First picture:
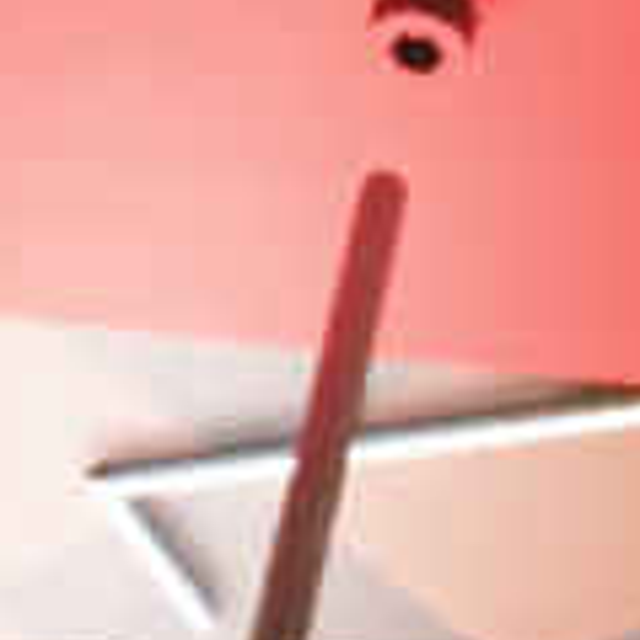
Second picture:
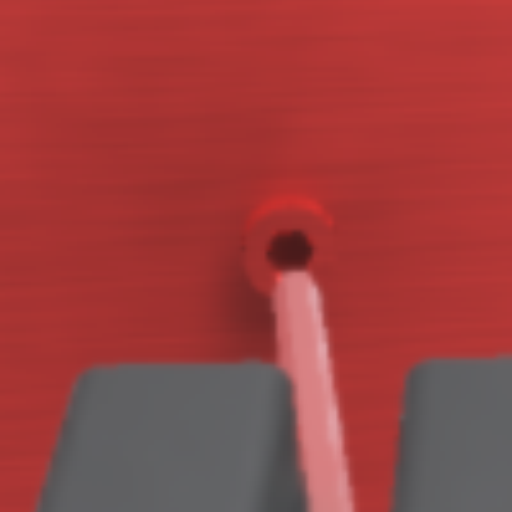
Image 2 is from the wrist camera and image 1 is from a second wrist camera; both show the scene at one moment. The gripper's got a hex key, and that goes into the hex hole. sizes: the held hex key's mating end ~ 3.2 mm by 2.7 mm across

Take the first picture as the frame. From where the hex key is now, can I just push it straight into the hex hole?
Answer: Yes. It's lined up and straight, so push it straight in.
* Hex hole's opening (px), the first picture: (416, 53)
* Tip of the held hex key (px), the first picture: (386, 183)
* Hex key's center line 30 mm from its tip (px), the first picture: (296, 565)
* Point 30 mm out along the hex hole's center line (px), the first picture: (334, 395)
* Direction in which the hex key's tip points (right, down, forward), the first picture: [0.12, -0.68, 0.72]
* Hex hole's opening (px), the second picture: (290, 253)
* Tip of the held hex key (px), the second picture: (295, 290)
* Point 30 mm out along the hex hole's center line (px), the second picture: (304, 364)
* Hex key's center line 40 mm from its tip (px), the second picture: (318, 470)
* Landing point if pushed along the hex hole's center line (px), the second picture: (290, 250)
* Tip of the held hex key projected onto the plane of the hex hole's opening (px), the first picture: (416, 56)
